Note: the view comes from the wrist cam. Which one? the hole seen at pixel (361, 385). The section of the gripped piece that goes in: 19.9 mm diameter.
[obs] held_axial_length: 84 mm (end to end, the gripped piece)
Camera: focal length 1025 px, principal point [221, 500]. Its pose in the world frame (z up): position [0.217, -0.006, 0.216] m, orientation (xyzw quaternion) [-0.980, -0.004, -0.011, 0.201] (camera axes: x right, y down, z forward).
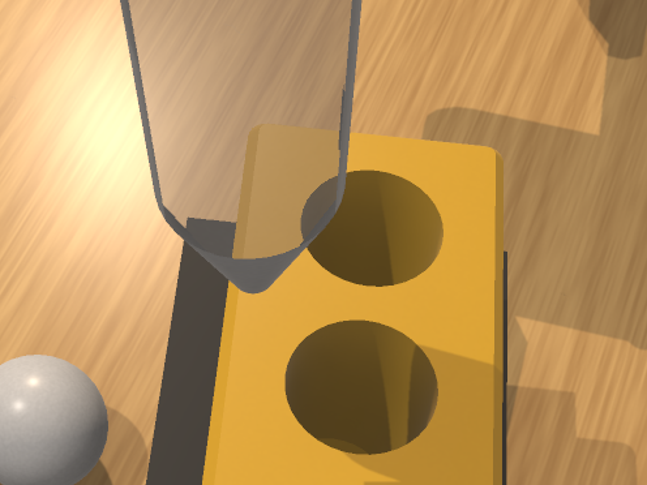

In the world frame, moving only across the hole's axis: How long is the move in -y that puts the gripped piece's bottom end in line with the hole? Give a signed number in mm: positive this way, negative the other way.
3
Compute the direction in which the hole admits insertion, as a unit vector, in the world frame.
[0.00, 0.00, -1.00]
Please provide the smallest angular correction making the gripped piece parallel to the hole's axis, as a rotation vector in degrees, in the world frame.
[-2, 4, 0]
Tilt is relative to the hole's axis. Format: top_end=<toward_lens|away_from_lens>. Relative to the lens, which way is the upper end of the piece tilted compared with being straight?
top_end=toward_lens
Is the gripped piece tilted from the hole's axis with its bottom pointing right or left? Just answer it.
right
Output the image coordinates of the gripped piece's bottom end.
[253, 275]
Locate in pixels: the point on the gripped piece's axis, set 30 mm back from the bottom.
[245, 91]
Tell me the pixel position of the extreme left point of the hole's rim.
[285, 371]
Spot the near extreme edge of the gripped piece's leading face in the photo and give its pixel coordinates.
[249, 293]
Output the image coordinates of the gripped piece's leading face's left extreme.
[233, 273]
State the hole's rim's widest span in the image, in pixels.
155 px
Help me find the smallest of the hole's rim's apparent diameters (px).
133 px
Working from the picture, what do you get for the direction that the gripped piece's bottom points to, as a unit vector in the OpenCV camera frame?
[0.05, 0.36, 0.93]
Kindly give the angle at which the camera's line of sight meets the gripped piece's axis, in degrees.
34 degrees
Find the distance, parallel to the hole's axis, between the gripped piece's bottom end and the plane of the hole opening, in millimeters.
21 mm
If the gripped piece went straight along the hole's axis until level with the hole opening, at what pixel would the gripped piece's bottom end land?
[245, 367]
